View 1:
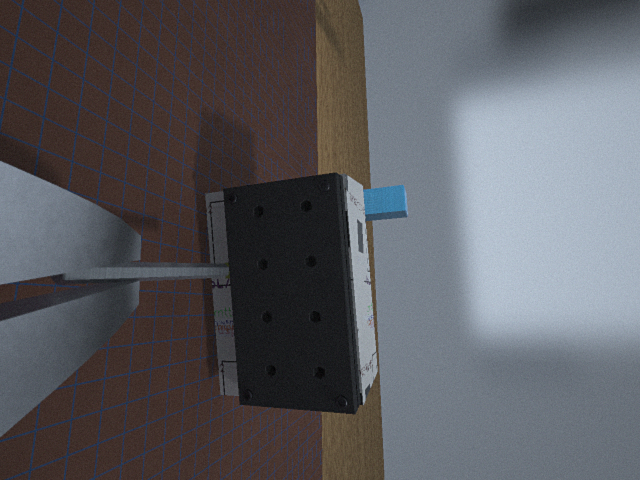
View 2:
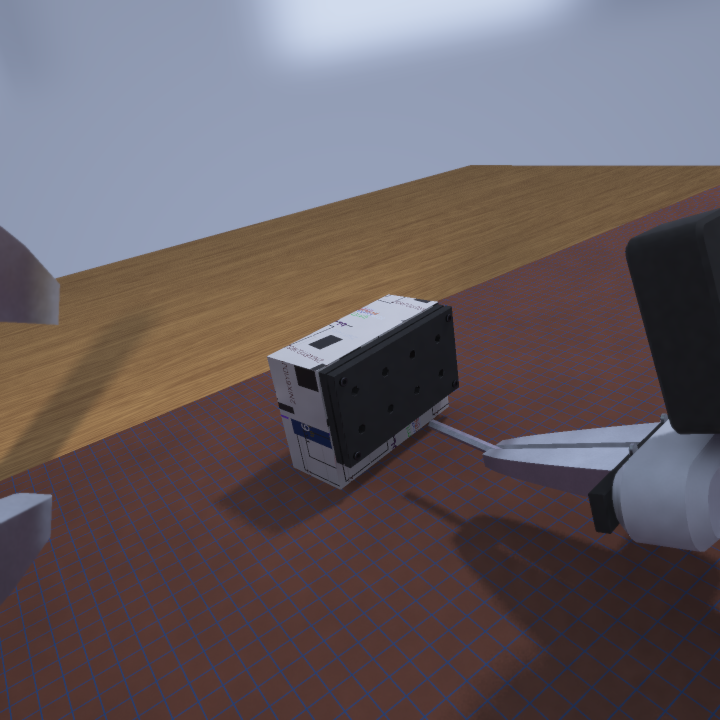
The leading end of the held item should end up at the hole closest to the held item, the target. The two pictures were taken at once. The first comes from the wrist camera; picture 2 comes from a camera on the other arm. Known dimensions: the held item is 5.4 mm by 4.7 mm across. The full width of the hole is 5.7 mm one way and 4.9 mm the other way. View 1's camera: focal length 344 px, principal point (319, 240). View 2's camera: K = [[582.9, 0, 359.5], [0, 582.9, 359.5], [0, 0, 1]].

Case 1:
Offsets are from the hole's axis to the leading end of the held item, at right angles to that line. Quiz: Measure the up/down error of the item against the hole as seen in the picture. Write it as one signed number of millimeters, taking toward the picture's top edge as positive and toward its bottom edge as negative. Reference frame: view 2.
-1.0 mm
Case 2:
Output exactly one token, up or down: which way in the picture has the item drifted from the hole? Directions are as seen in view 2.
down
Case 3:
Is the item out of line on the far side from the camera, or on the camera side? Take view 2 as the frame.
On the far side from the camera, 0.8 mm.
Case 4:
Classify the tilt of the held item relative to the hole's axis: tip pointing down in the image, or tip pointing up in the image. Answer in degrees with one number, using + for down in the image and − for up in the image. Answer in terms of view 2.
-4
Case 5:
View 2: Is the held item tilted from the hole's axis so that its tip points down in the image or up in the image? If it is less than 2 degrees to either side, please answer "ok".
up
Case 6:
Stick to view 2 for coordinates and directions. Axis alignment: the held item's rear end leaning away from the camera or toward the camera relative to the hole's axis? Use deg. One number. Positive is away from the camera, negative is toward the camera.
-3
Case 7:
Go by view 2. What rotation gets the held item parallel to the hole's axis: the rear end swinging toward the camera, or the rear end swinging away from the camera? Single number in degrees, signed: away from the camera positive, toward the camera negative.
3
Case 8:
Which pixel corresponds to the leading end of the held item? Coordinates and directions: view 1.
(224, 270)
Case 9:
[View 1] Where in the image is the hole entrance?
(262, 264)
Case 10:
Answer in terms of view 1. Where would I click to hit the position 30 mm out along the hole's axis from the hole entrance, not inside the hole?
(225, 270)
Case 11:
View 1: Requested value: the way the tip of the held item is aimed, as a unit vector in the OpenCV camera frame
[0.34, 0.07, 0.94]
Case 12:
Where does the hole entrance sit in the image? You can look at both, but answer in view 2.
(390, 408)
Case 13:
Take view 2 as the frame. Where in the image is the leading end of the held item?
(430, 423)
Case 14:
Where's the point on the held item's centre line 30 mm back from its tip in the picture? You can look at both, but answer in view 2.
(475, 442)
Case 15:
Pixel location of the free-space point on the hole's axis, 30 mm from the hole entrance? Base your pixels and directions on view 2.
(432, 422)
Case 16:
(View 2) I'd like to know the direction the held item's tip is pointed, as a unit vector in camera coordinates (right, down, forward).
[-0.66, -0.24, 0.71]
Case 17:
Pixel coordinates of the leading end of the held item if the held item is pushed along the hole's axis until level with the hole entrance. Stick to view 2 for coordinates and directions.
(391, 410)
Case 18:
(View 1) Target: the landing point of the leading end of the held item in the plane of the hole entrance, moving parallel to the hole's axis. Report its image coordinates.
(259, 264)
